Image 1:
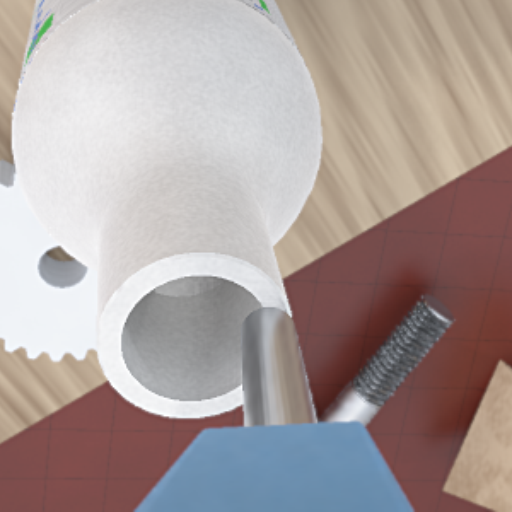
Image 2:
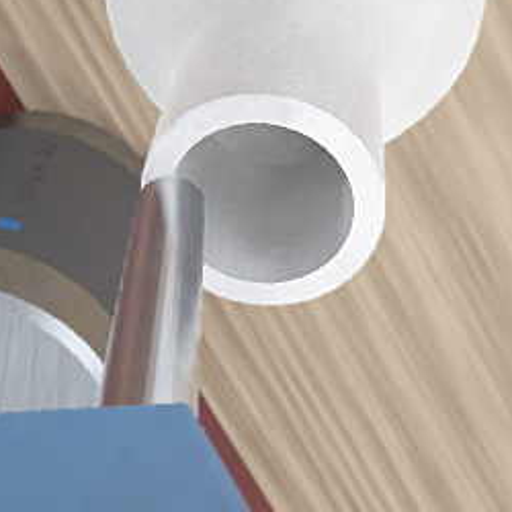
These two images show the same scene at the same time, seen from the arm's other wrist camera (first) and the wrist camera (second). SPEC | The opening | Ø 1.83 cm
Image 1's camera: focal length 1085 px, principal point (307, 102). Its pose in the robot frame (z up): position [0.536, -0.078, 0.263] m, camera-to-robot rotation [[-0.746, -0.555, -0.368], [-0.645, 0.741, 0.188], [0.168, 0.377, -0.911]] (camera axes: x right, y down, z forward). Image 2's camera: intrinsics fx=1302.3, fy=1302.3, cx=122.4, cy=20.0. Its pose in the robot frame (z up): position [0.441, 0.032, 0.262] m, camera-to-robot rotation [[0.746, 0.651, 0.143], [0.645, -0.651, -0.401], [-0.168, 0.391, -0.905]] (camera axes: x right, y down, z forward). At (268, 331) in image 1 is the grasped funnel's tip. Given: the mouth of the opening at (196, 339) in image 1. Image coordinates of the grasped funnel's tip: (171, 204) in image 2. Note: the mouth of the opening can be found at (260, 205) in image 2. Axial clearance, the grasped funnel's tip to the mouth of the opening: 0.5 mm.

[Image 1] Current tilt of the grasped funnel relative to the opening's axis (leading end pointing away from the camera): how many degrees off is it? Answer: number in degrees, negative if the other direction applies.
4.9
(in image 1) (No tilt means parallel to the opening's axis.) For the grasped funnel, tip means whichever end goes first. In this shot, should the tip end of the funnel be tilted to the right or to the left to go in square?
It should be tilted to the left.
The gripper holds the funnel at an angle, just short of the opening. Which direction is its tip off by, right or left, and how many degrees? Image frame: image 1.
Right, 3.1 degrees
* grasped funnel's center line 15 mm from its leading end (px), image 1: (277, 400)
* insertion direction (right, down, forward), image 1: [-0.17, -0.38, 0.91]
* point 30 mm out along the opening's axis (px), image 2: (232, 405)
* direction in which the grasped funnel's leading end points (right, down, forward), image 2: [0.10, -0.47, 0.88]
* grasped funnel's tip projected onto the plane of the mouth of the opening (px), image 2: (172, 202)
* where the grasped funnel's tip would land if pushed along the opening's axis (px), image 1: (267, 329)
